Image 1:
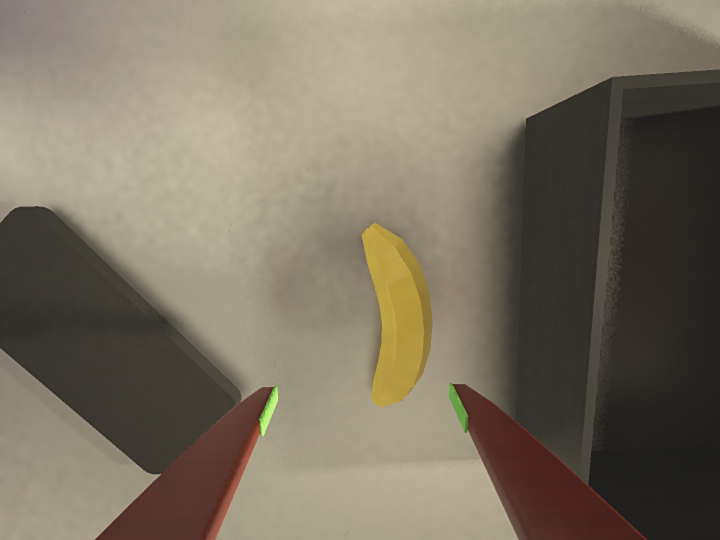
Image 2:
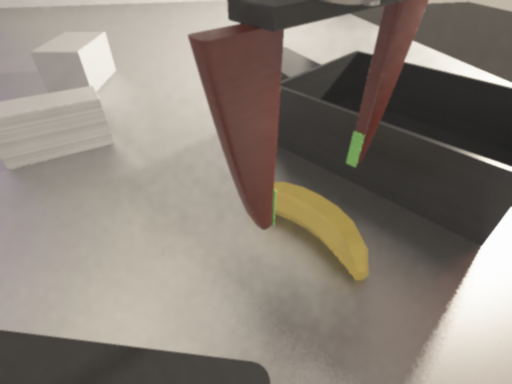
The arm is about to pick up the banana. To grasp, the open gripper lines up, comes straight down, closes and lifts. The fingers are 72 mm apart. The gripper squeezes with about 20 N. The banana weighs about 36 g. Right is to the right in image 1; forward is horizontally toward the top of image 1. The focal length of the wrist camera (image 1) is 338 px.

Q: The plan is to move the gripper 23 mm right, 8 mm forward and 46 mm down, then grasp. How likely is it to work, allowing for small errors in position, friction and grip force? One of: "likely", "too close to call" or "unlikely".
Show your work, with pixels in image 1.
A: Open fingertips: [339, 332] and [470, 330]
Their height above the table: 8 mm
Way in: clear.
The fingers overlap it by 15 mm from their tips.
Width at the pads: 26 mm
Once gripped, the pads press on it head-on.
Weight: about 36 g
Center of mass: [399, 322], 8 mm horizontally from the middle of where it's gripped
The pads can hold that.
Answer: likely
